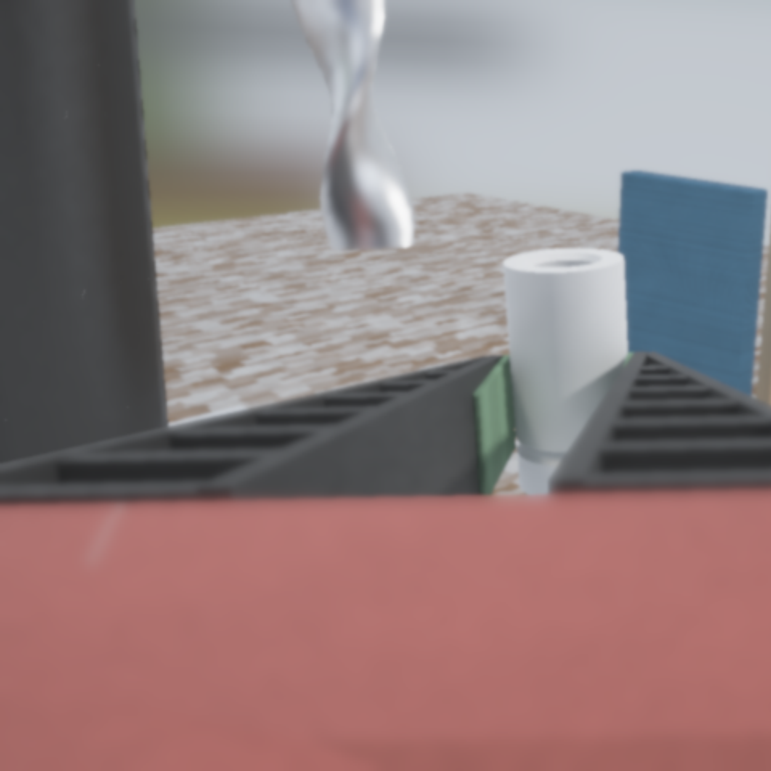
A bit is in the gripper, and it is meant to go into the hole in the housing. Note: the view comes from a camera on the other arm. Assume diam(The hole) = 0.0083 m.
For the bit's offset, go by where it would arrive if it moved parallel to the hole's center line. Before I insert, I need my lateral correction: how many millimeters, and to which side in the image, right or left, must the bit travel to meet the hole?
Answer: 19 mm, right
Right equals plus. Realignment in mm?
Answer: 19 mm
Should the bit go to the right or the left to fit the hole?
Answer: It should go to the right.
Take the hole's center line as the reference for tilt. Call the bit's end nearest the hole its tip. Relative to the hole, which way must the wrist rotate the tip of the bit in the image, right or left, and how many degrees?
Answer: Left, 2 degrees
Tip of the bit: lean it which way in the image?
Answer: Left
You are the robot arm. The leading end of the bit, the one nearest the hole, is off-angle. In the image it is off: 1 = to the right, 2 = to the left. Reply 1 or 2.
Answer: 1
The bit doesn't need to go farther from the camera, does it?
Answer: Yes, it does.
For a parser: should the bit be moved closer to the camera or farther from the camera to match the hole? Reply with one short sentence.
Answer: It should be moved farther from the camera.
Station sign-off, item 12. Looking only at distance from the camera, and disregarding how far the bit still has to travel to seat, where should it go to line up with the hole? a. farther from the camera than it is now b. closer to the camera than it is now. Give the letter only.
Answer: a
